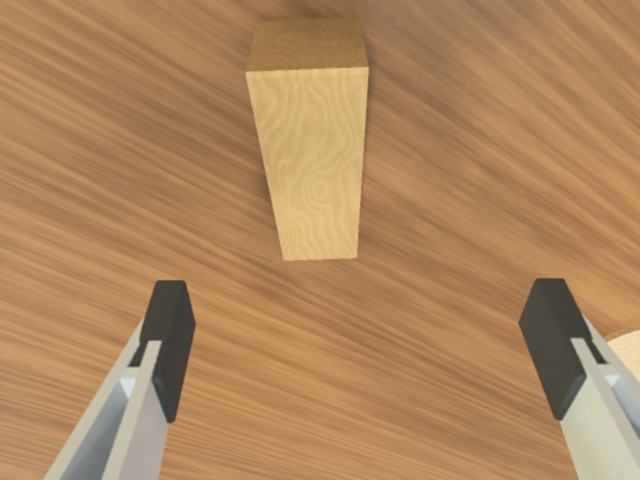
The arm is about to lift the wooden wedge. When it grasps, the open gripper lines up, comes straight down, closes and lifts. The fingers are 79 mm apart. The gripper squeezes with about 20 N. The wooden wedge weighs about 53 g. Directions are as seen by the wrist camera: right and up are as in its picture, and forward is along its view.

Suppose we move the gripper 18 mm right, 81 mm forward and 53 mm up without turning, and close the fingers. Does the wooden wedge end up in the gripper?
No.
